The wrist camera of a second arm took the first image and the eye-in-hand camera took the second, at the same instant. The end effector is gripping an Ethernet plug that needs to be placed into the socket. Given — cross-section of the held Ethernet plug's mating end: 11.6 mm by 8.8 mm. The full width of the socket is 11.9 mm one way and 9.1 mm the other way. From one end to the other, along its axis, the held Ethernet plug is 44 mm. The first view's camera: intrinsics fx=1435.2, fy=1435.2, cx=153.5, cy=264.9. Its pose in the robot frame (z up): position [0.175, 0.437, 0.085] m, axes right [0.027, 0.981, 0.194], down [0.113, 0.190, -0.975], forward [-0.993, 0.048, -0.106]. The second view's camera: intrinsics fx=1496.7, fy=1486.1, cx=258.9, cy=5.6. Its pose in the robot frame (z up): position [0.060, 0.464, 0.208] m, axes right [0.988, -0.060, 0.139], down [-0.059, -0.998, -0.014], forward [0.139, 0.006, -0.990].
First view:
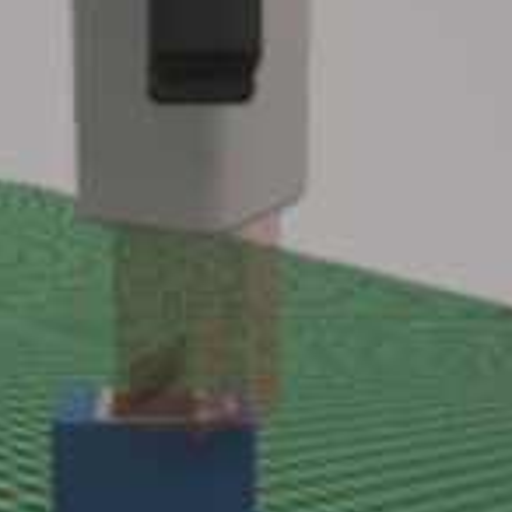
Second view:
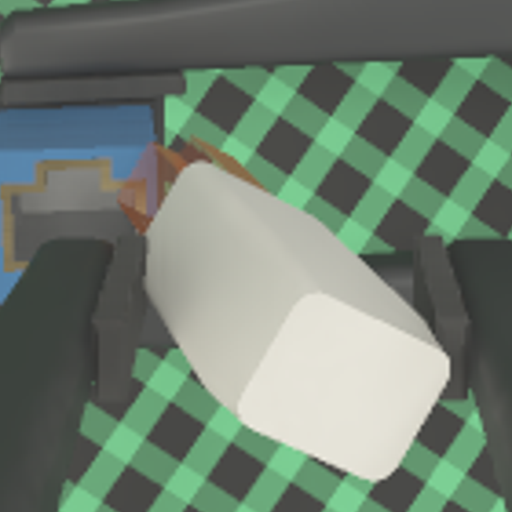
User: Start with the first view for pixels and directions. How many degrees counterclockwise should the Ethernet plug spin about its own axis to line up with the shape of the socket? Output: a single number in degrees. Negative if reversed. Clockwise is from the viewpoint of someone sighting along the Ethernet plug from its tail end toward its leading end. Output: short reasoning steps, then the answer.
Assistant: Across its leading end, its midline runs from (146, 398) to (250, 420)
Matched to the socket, that would run from (136, 410) to (257, 408)
So it's rolled about 32° clockwise
Answer: 32
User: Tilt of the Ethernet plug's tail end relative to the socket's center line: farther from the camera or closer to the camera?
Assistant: closer
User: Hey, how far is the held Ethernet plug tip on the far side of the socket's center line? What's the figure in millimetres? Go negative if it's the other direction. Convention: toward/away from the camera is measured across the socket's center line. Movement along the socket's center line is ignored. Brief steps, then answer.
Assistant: The first view: leading end at (197, 409), socket at (154, 404)
The second view: leading end at (183, 194), socket at (74, 225)
Let g be the gap along the axis, d the offset away from the first view's camera, and s the offset to the right in the first view
s ≈ 3.3 mm
In the first view it looks -0.4 mm out along the axis: 0.99 g + 0.17 d = -0.4
In the second view it looks 10.2 mm across the axis (right is positive): -1.0 d - 0.05 s = 10.2
Solving: g = 1.4 mm, d = -10.4 mm
Answer: -10.4
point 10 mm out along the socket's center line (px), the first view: (154, 280)
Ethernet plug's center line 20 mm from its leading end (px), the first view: (194, 139)
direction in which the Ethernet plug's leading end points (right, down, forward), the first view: [0.02, 0.96, 0.27]
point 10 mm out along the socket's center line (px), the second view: (73, 261)
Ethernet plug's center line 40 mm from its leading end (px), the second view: (327, 365)
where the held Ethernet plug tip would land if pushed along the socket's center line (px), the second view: (182, 190)
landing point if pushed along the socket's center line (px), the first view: (196, 428)
